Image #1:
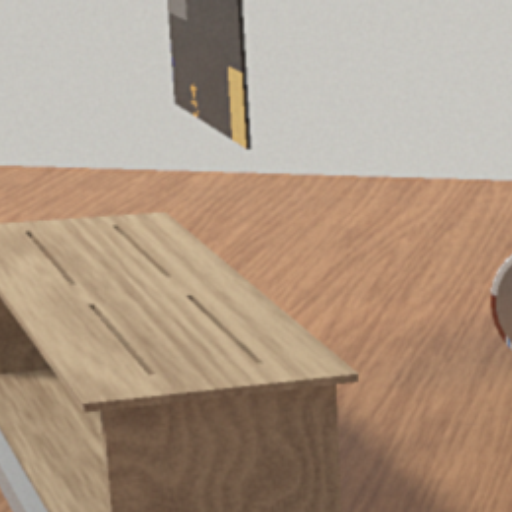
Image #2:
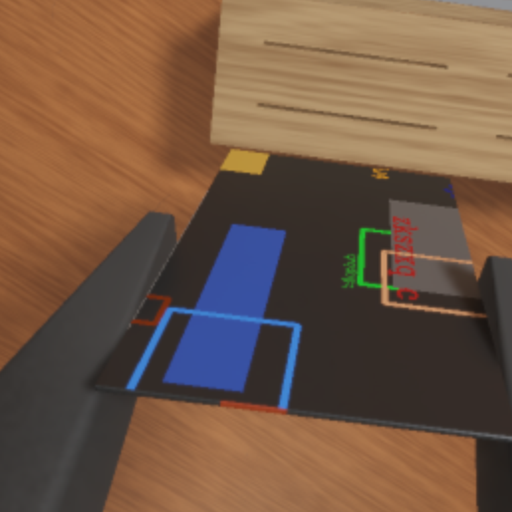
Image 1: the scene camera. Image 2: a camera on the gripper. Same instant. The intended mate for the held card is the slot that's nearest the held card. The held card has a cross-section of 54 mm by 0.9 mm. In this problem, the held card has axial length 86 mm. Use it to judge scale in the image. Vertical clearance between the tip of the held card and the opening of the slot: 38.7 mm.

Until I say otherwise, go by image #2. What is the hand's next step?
It's lined up and straight, so slide it straight in.
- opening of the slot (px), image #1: (222,327)
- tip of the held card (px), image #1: (210,125)
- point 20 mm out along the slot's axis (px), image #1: (216,224)
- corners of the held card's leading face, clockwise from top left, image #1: (176,105), (180,105), (249,148), (244,148)
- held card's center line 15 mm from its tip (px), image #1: (205,43)
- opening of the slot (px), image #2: (347,116)
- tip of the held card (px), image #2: (340,164)
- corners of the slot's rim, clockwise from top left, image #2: (260,103), (433,126), (433,130), (260,107)
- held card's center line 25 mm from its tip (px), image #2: (334,208)
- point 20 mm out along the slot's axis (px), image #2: (344,139)
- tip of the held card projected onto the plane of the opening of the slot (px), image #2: (347,116)
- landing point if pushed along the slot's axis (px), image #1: (222,327)
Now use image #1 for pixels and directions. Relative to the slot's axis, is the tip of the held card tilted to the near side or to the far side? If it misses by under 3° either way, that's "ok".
ok
